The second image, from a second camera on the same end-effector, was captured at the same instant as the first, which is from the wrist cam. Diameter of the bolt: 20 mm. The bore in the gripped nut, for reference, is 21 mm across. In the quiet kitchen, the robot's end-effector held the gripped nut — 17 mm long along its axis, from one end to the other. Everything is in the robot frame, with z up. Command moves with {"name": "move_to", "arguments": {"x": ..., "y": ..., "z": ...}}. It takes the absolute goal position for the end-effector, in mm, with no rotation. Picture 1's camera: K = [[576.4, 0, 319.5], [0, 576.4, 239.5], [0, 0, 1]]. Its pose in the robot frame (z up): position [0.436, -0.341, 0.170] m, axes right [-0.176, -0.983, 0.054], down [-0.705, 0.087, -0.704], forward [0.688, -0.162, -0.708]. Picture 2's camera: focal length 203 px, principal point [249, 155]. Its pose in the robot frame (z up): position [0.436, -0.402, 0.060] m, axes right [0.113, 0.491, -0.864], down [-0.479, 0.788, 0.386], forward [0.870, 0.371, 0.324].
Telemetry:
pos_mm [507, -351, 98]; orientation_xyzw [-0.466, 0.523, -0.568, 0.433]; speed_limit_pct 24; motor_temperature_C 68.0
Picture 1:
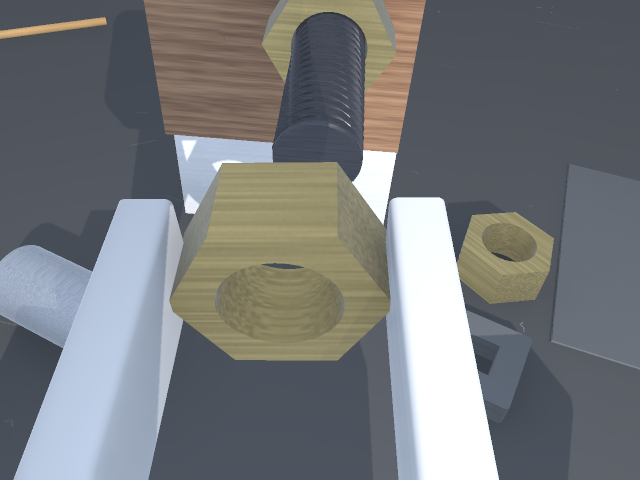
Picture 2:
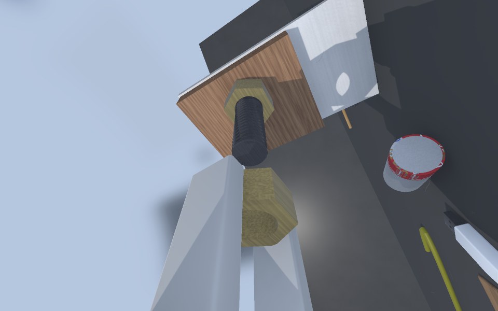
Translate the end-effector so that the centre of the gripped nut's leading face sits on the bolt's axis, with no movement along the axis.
{"name": "move_to", "arguments": {"x": 506, "y": -355, "z": 96}}
